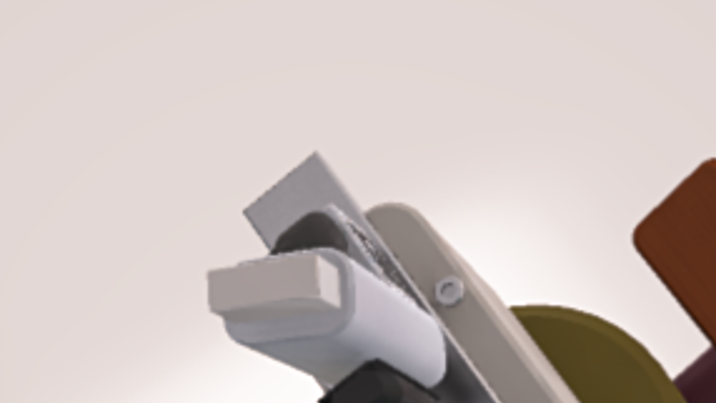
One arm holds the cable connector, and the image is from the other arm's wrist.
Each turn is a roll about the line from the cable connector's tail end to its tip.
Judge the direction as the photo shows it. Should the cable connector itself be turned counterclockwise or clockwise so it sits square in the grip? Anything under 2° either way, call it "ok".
Counterclockwise
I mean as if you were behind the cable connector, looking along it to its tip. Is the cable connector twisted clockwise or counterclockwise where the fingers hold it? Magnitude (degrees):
Counterclockwise, 31.6°
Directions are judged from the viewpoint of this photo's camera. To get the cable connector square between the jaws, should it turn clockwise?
No
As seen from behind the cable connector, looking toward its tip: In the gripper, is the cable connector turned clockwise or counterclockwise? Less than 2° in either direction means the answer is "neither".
Counterclockwise
